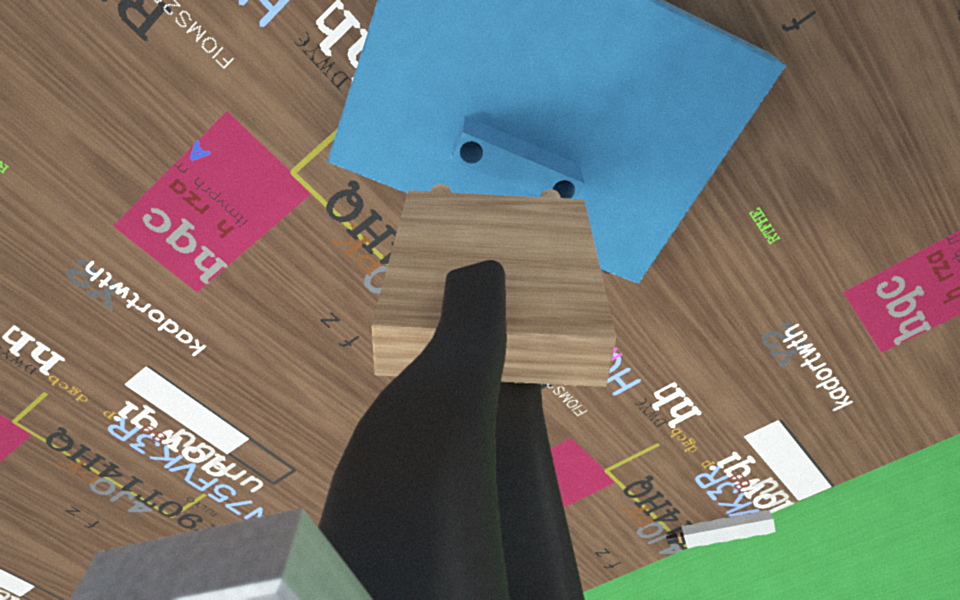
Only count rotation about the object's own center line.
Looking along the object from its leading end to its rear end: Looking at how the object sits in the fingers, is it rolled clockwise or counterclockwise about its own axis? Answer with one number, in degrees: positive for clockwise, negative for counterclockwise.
-22
